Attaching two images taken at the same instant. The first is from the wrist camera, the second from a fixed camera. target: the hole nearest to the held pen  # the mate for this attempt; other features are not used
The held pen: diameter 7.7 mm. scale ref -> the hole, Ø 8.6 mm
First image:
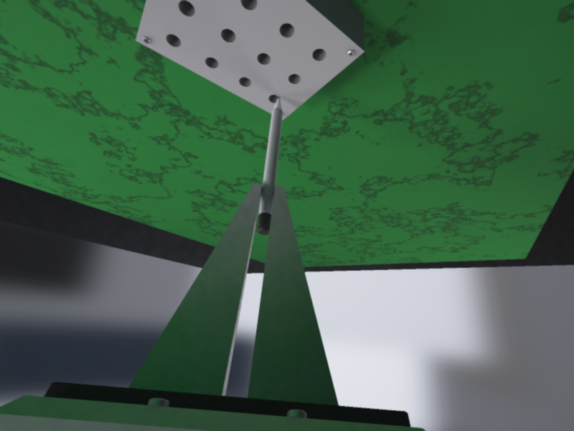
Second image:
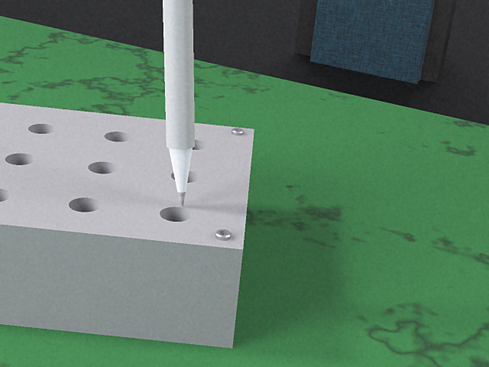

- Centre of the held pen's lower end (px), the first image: (279, 96)
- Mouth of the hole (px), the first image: (274, 99)
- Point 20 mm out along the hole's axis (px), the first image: (271, 121)
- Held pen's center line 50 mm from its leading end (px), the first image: (273, 147)
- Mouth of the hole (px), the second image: (175, 214)
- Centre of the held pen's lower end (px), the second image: (181, 205)
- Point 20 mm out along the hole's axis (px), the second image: (180, 146)
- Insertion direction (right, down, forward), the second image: [-0.09, 0.90, 0.43]
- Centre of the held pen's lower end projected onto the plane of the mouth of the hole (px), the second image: (181, 206)
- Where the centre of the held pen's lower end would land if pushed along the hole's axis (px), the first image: (279, 96)
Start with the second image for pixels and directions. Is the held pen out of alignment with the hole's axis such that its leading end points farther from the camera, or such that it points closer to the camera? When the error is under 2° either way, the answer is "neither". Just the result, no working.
Closer
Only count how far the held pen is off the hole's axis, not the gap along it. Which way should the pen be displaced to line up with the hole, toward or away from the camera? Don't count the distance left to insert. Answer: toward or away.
toward
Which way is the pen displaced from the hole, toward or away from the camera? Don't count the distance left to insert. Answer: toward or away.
away
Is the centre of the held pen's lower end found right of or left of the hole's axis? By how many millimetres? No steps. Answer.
Right, 1.6 mm
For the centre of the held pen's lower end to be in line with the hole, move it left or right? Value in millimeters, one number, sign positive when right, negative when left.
-1.6
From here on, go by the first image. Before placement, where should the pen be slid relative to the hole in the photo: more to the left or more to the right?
It should be slid more to the left.
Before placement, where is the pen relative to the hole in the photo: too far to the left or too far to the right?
It's too far to the right.
